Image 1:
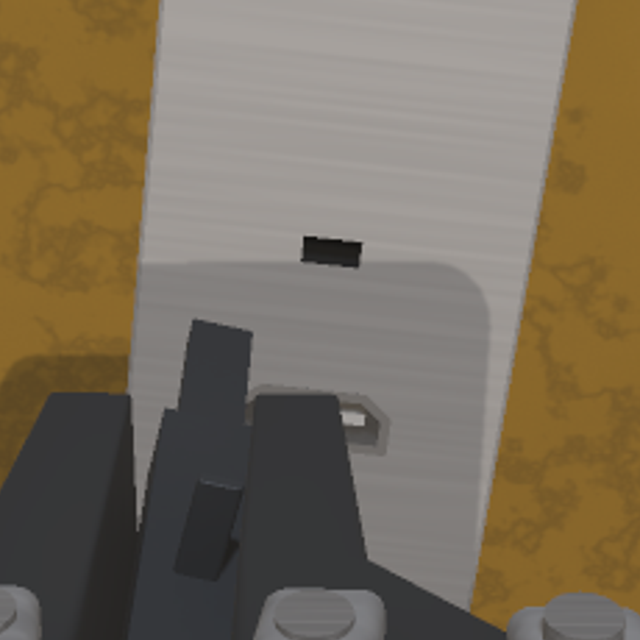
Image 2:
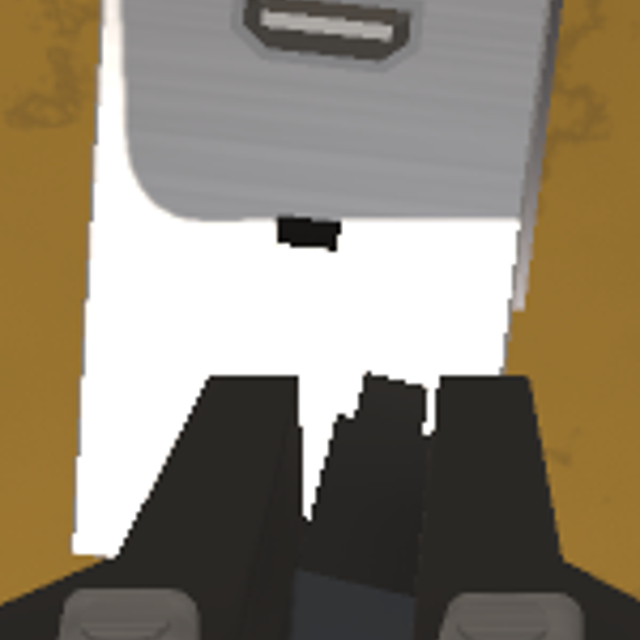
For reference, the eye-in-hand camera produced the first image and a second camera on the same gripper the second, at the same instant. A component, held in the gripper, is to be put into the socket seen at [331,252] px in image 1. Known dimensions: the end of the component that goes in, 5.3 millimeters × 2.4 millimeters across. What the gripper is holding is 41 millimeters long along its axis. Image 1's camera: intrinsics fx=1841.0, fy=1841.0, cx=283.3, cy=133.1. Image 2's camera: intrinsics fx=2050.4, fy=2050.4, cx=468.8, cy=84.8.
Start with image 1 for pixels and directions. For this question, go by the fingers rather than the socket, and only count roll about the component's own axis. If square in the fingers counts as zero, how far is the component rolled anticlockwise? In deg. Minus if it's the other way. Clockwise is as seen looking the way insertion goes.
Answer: -14
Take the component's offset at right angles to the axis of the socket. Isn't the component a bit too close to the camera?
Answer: Yes
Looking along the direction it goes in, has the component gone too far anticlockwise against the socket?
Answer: No
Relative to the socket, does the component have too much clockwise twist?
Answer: Yes.
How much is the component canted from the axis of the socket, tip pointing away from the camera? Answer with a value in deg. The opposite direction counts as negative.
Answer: -6
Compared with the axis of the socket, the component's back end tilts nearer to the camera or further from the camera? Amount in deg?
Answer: Further, 6°
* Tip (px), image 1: [220, 335]
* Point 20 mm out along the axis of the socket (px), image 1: [328, 352]
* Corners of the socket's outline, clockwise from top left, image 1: [303, 235], [362, 242], [359, 268], [300, 262]
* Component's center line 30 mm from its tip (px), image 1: [190, 578]
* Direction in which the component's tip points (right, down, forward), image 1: [0.04, -0.48, 0.87]
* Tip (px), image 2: [394, 392]
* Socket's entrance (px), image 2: [307, 233]
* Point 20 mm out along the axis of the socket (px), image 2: [280, 328]
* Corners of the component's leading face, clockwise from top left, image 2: [364, 370], [430, 385], [423, 413], [357, 398]
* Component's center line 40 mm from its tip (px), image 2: [351, 626]
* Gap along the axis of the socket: 23.7 mm
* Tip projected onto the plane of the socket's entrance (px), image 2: [412, 272]
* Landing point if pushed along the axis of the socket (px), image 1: [237, 217]
